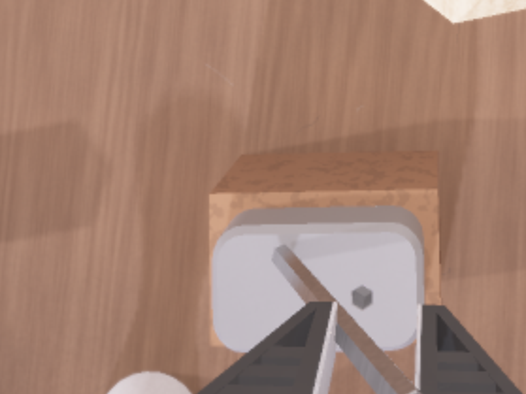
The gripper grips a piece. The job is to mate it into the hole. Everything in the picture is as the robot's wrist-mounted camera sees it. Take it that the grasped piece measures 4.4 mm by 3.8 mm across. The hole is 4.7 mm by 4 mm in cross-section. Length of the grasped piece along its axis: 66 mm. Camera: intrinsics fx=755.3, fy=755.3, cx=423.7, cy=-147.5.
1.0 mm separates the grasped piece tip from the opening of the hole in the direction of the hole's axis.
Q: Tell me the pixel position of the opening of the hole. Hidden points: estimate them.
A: (362, 297)

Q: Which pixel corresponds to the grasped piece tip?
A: (281, 255)

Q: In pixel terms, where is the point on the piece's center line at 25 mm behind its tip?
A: (317, 297)

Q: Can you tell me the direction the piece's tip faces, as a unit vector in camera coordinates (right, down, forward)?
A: [-0.41, 0.19, 0.89]

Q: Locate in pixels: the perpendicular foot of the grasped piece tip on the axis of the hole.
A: (361, 300)

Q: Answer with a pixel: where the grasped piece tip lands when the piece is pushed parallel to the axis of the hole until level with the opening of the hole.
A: (282, 253)

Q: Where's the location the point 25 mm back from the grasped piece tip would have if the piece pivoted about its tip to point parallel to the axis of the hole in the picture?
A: (250, 323)

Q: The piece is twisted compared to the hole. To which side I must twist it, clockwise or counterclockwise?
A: Counterclockwise

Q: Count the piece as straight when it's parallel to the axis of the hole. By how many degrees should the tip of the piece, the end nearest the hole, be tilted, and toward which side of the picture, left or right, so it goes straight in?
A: 21° to the right

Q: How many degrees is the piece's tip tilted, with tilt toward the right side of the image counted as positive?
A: -21°

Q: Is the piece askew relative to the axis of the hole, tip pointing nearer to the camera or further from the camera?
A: further

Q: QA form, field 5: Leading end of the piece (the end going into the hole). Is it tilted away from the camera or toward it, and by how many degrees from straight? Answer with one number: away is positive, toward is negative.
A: 15°

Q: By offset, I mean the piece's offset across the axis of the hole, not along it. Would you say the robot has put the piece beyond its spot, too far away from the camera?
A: No

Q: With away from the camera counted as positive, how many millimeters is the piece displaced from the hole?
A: -3 mm
